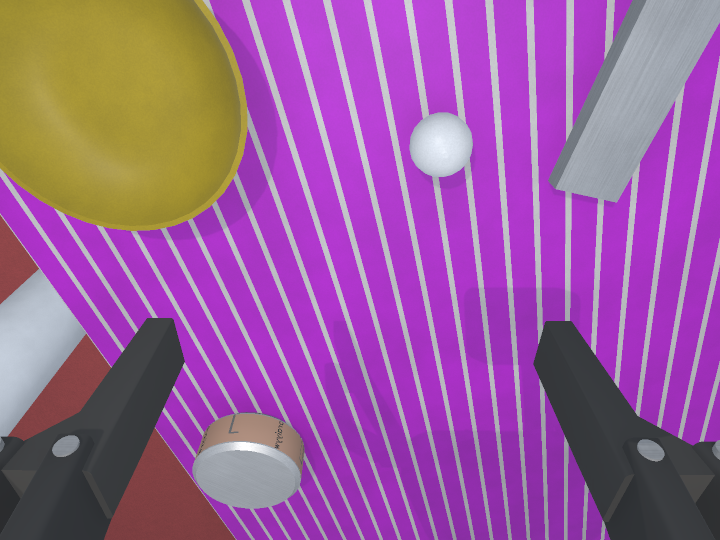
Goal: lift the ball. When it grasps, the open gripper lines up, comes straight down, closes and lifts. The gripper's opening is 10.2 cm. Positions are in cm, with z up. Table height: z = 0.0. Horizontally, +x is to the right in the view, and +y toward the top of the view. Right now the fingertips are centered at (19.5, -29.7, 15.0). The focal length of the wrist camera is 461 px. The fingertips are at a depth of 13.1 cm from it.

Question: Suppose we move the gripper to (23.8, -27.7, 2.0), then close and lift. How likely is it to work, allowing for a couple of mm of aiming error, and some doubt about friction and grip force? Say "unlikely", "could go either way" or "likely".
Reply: could go either way
